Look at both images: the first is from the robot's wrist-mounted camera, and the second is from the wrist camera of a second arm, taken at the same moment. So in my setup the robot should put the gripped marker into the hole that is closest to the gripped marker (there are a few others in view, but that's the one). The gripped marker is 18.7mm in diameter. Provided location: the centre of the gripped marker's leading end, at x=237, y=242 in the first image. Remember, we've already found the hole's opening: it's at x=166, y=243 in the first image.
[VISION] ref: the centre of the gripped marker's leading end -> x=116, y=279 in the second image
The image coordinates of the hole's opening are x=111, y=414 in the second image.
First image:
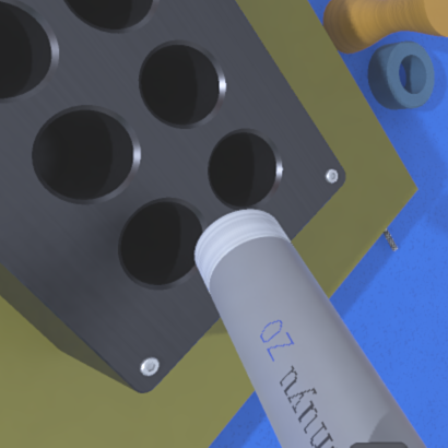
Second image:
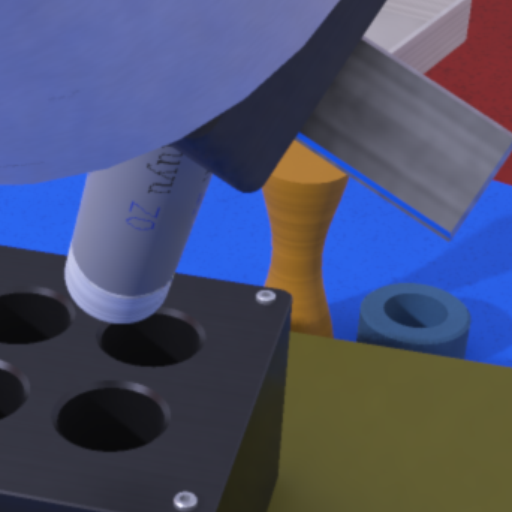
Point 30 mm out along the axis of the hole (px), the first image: x=231, y=255
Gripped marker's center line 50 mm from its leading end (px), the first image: x=335, y=416
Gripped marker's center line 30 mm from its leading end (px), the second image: x=144, y=189
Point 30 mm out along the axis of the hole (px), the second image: x=110, y=279
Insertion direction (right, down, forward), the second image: [-0.05, 0.82, 0.57]
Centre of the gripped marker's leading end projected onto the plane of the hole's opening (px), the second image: x=116, y=404
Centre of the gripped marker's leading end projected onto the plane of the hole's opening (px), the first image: x=177, y=233
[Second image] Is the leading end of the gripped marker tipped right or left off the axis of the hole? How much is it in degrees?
Left, 8.6°
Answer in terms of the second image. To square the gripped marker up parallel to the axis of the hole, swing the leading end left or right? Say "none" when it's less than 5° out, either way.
Right
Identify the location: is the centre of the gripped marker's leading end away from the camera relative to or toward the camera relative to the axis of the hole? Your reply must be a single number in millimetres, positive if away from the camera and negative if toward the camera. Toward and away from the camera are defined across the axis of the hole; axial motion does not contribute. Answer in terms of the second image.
3
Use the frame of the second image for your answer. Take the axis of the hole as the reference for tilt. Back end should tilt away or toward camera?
away
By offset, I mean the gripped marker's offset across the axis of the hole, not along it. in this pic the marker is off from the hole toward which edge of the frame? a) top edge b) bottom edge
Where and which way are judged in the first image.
a
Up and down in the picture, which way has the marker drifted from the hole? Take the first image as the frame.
Up
